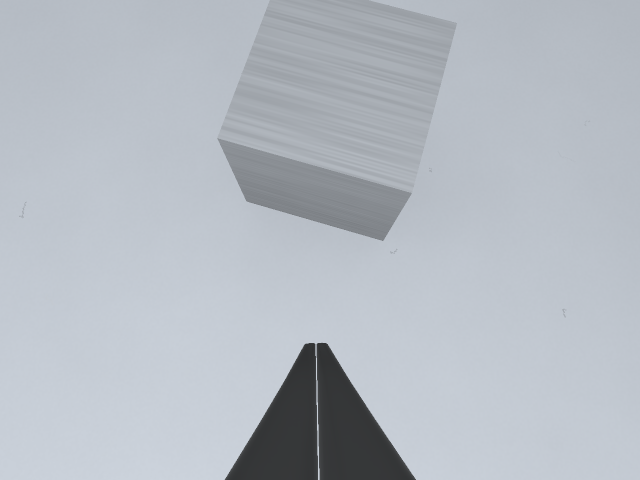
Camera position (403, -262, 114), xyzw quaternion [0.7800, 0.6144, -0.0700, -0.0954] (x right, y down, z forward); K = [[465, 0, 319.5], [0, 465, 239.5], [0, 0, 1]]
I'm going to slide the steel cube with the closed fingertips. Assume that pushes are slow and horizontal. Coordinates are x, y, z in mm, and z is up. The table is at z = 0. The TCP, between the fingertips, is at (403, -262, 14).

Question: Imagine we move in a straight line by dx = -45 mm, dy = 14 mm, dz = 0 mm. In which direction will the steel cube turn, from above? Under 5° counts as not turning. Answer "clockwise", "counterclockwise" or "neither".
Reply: neither
